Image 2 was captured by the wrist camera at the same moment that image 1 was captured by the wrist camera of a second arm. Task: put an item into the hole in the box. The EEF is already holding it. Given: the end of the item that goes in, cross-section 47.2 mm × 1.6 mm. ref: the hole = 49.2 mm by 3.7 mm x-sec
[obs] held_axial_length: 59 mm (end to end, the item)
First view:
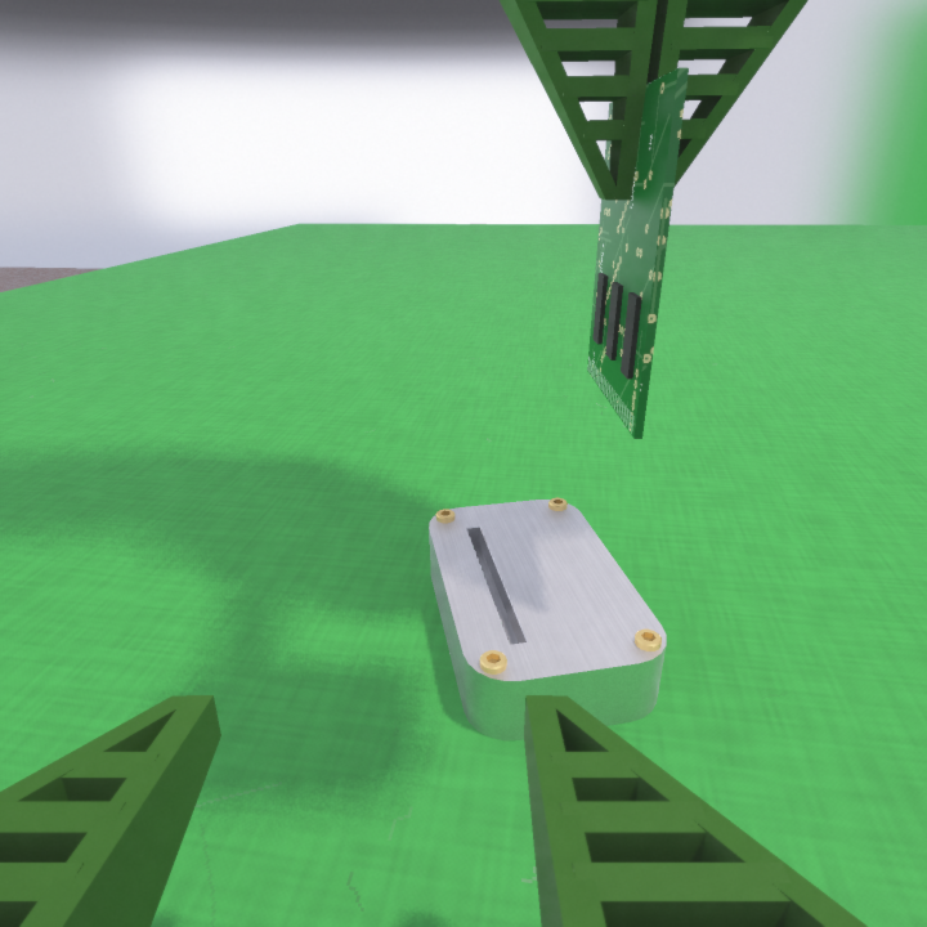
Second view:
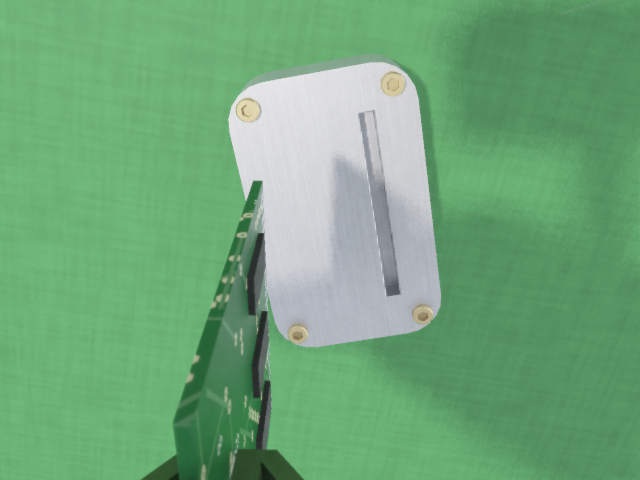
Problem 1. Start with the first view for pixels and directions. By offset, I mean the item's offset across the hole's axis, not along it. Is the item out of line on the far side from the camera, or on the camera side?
On the far side from the camera, 5 mm.

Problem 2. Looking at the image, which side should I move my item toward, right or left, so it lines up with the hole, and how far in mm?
Left, 25 mm

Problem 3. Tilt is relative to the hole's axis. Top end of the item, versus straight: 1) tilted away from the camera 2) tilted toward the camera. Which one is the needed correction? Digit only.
2
